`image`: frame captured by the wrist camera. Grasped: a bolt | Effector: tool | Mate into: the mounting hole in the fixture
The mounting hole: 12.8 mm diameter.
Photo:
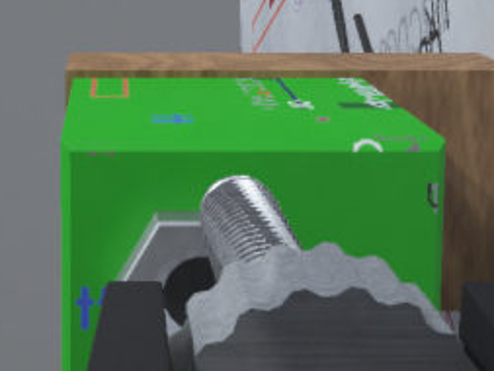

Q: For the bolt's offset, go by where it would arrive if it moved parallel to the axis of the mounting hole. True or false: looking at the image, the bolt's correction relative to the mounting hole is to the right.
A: False
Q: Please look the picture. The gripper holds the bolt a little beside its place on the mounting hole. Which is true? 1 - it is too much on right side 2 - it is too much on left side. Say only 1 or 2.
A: 1
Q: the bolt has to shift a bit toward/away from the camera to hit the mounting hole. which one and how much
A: away, 14.7 mm
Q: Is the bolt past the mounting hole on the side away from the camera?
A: No
